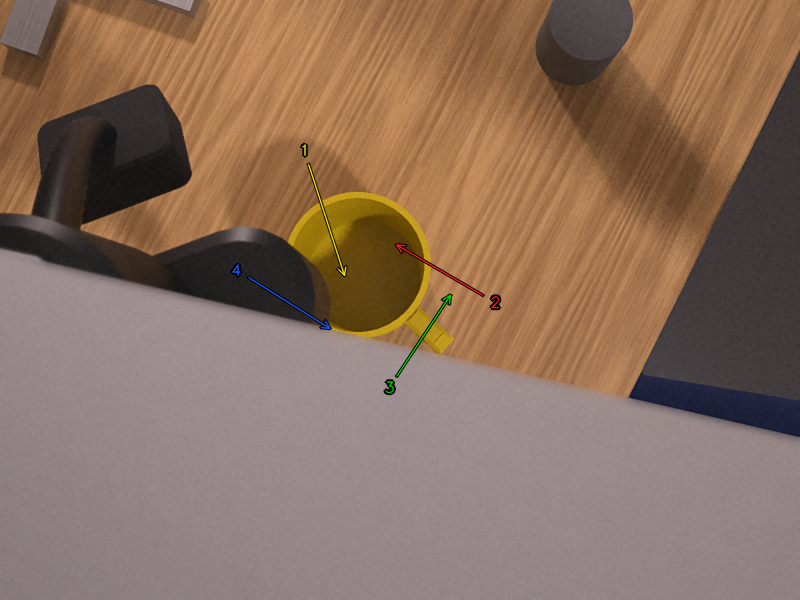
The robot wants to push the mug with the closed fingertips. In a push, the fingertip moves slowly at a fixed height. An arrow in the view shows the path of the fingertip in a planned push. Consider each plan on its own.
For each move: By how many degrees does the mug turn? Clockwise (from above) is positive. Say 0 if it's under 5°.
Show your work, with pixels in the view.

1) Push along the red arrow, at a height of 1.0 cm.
Center of mass: [369, 278]
Path: [482, 295] to [396, 245]
Looking along the push, its line passes 3.0 cm right of the center of mass.
Pushing on the right turns it counterclockwise.
Answer: -40

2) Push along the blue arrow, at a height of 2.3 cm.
Center of mass: [369, 278]
Path: [248, 277] to [329, 328]
Looking along the push, its line passes 4.0 cm right of the center of mass.
Pushing on the right turns it counterclockwise.
Answer: -32
